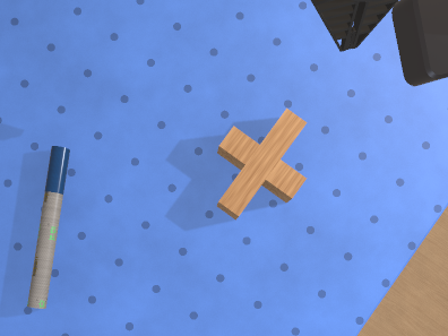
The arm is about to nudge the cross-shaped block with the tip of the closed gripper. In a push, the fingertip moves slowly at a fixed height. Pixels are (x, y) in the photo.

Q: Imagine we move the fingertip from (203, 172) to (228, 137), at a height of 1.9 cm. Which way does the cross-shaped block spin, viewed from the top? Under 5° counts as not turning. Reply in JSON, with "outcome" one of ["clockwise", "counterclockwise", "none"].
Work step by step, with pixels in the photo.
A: In the photo, it goes mostly up.
The center of mass is at (260, 165).
The push's line passes left of the center of mass.
Pushing up, left of the center of mass, turns it clockwise.
Answer: {"outcome": "clockwise"}
